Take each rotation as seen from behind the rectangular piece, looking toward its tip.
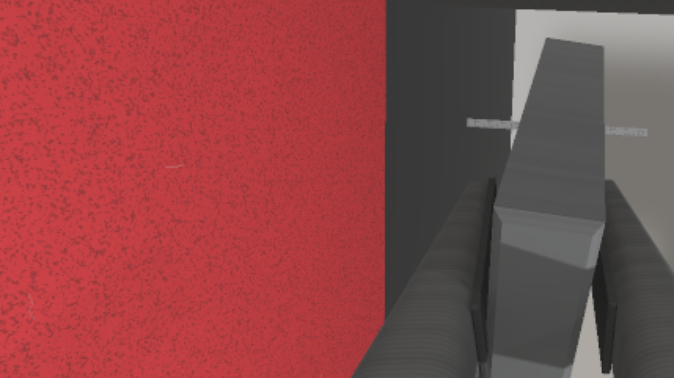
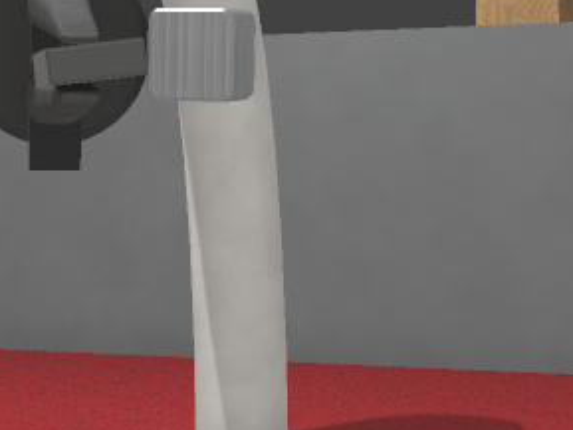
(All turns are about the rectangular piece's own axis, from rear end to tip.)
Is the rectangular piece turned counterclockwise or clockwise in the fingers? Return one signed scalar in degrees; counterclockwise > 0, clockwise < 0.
-7

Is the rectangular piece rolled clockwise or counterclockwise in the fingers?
clockwise

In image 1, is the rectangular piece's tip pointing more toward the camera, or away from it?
away
